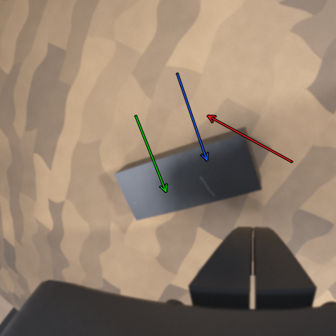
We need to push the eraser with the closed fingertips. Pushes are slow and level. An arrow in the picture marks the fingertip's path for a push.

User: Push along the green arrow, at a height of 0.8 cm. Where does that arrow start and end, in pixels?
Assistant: From (135, 116) to (165, 191)

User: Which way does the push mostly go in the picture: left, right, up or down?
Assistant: down

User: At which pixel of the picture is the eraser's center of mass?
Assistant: (186, 176)

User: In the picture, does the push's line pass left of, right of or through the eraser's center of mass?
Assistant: Left of it

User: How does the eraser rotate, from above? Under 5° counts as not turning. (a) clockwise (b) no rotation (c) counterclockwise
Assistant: c
